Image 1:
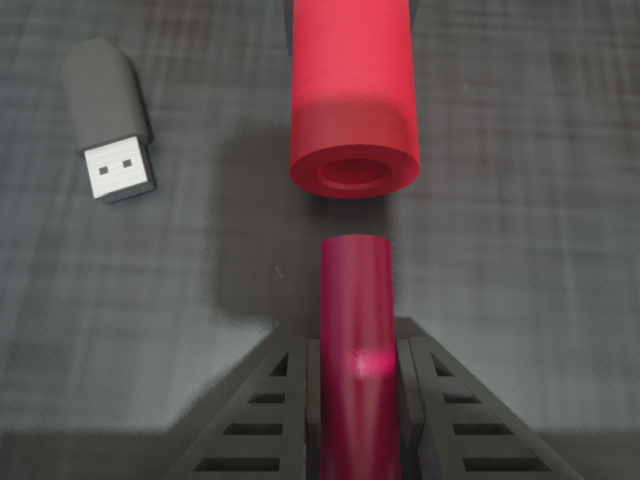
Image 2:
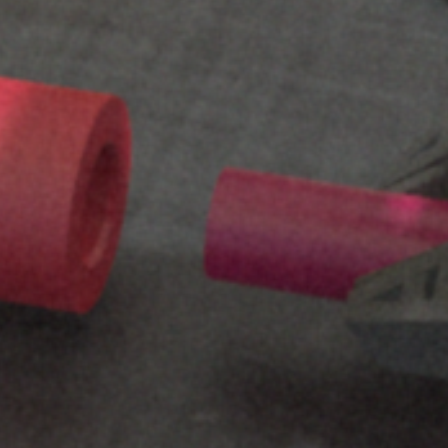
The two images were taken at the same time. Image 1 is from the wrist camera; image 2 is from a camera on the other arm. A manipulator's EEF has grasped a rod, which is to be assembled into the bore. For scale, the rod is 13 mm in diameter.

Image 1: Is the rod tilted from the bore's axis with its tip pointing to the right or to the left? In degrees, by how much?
right, 0.2°
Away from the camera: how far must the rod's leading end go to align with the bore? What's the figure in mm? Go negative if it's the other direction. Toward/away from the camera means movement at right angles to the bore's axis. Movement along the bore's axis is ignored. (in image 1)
0.0
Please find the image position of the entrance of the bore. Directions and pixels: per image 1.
(354, 175)
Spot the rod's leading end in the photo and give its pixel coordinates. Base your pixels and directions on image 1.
(355, 244)
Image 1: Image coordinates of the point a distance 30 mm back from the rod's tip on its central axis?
(358, 417)
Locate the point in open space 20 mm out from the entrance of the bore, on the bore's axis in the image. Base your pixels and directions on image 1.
(356, 275)
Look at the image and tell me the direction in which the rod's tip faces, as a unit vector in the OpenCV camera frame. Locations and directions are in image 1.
[0.01, -0.96, 0.28]
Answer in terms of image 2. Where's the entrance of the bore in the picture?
(100, 204)
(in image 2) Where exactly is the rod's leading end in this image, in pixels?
(217, 222)
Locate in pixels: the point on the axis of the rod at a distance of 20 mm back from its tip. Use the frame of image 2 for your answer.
(389, 251)
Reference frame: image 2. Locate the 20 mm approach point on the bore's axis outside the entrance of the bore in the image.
(269, 231)
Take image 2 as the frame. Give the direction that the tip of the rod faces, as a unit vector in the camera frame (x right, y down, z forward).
[-0.98, -0.15, 0.15]
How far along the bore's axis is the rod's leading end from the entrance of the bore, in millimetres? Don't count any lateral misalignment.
14.0 mm
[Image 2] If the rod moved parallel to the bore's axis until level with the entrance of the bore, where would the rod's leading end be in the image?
(100, 204)
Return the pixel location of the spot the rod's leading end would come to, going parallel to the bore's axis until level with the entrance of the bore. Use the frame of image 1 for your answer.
(354, 175)
